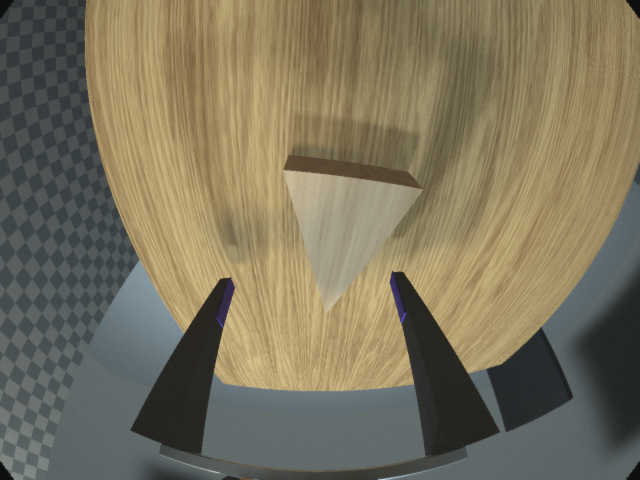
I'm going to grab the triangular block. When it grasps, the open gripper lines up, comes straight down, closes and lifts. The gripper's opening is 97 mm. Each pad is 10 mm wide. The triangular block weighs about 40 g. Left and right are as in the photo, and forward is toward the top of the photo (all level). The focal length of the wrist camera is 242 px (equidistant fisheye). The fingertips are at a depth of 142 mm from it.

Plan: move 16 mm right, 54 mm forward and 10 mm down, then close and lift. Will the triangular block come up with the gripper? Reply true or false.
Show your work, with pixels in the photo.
Open fingertips: (245, 195) and (430, 188)
Their height above the table: 9 mm
Way in: clear.
The fingers overlap it by 13 mm from their tips.
Width at the pads: 59 mm
Once gripped, the pads press on it about 20° from head-on.
Weight: about 40 g
Center of mass: (342, 225), 22 mm horizontally from the middle of where it's gripped
The pads can hold that.
Answer: true

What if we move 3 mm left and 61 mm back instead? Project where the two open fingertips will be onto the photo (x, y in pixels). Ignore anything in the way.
(249, 333) and (370, 330)
